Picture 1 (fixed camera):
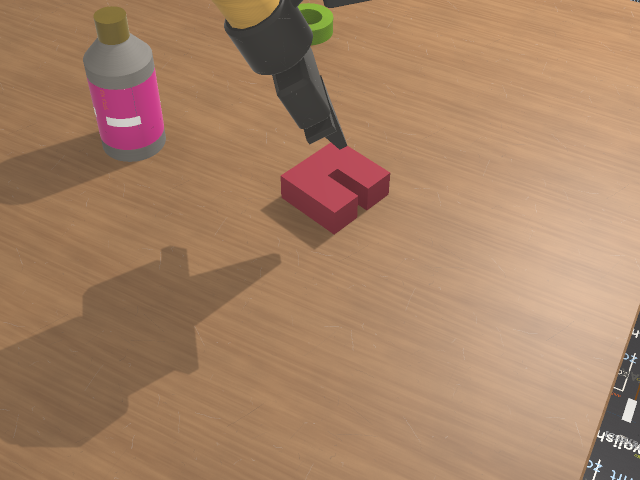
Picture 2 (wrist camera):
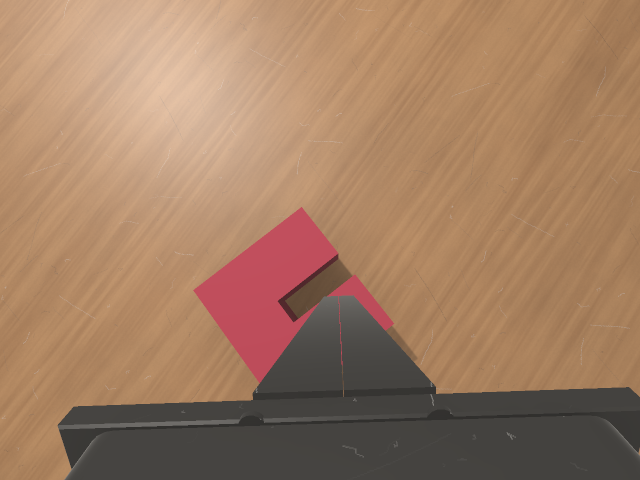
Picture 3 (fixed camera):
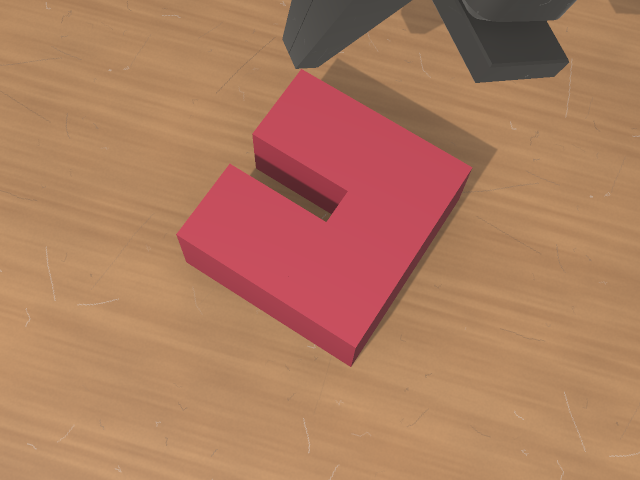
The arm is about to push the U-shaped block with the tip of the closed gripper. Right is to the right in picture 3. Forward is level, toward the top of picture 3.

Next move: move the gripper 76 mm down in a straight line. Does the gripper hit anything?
Yes.
